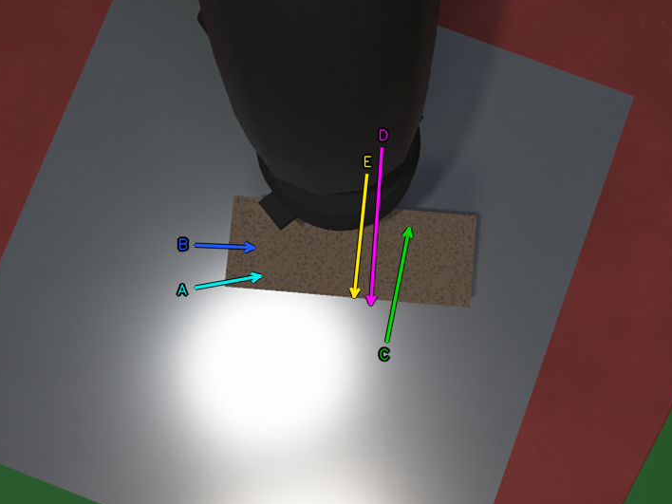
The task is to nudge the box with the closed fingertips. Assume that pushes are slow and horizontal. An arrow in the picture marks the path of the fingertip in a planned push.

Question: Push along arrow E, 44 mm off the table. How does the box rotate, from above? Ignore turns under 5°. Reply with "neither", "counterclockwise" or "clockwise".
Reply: clockwise
